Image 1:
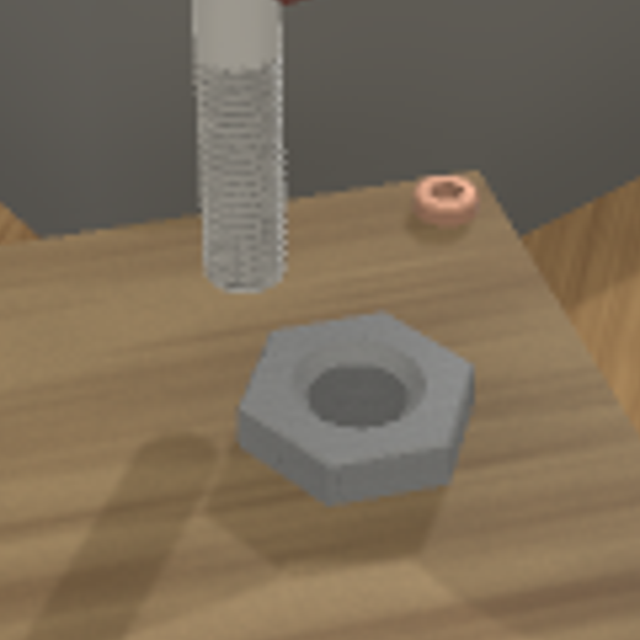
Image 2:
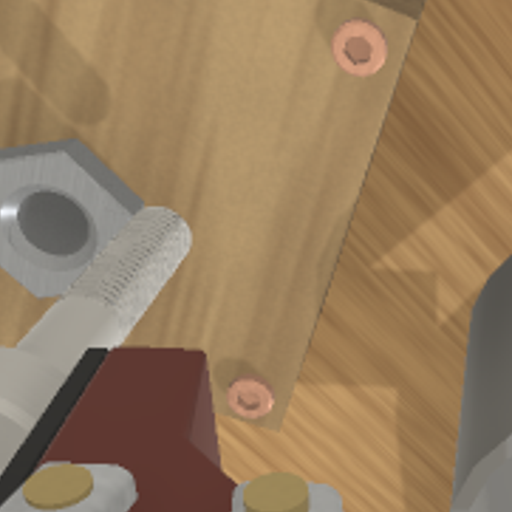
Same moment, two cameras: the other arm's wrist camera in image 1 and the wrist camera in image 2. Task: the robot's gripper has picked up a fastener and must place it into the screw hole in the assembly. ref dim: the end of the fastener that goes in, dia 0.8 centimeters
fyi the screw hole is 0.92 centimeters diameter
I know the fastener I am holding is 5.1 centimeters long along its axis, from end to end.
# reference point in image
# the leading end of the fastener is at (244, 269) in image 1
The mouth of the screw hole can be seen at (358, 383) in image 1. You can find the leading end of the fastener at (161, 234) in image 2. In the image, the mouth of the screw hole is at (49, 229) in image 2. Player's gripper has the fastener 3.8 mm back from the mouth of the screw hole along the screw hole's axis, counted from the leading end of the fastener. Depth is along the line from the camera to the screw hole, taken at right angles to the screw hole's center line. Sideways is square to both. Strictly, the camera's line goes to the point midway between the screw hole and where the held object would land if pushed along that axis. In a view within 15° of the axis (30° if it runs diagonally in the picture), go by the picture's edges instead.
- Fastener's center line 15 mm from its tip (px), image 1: (240, 141)
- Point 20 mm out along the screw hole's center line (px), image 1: (362, 204)
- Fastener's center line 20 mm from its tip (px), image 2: (103, 305)
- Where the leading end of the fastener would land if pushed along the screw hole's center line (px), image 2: (170, 221)
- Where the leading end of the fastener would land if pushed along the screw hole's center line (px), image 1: (245, 301)
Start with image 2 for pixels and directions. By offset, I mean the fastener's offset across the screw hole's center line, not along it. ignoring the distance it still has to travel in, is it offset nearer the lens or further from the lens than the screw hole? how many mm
nearer the lens, 11.7 mm
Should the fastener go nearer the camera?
No
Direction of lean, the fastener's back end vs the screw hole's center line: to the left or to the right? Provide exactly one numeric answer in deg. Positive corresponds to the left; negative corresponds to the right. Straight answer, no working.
+2
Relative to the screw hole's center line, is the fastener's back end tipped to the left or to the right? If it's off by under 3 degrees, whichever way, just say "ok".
ok
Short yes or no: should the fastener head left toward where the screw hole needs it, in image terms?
Yes
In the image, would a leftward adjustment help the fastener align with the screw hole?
Yes
